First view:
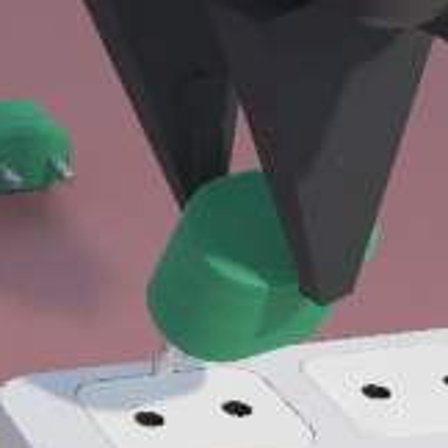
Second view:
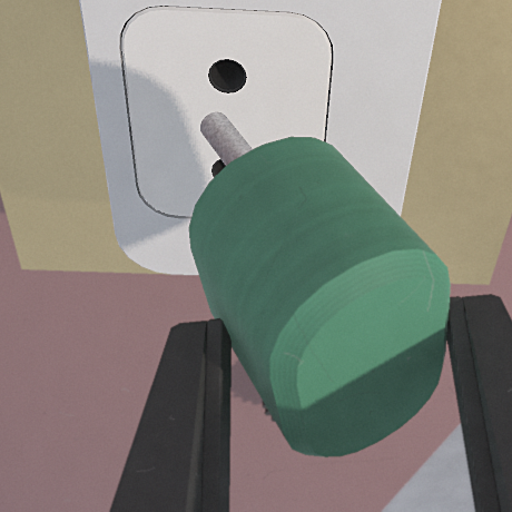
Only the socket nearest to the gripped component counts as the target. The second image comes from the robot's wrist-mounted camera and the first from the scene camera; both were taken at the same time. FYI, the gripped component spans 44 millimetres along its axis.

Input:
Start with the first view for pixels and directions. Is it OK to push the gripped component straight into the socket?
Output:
Not yet. Swing the gripped component's tail end 13 degrees left and 24 degrees away from the camera, pivoting on its tip. Roll it 10 degrees clockwise, as seen from its tail end. Then slide it straight in.
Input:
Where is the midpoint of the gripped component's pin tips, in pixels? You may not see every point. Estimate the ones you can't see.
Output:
(203, 357)
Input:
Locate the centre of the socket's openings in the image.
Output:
(193, 413)
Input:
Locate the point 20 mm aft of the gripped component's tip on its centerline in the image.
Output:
(238, 296)
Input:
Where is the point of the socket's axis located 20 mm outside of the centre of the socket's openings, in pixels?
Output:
(208, 323)
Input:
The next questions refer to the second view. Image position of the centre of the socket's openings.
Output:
(228, 126)
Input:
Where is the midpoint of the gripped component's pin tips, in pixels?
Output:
(224, 171)
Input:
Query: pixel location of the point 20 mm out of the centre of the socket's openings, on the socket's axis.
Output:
(219, 200)
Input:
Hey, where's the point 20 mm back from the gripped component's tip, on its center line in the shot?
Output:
(282, 250)
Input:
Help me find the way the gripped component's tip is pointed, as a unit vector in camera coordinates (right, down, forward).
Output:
[-0.47, -0.61, 0.63]
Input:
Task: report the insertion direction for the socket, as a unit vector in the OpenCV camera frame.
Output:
[-0.01, -0.67, 0.74]
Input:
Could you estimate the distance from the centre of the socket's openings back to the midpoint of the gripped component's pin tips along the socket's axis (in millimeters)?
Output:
12.8
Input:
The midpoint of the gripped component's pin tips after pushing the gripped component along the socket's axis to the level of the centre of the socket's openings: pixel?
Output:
(229, 126)
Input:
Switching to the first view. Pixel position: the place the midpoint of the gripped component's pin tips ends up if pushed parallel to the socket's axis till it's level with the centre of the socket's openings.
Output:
(193, 414)
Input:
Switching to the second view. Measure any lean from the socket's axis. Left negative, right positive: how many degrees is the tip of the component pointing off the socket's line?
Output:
-27°
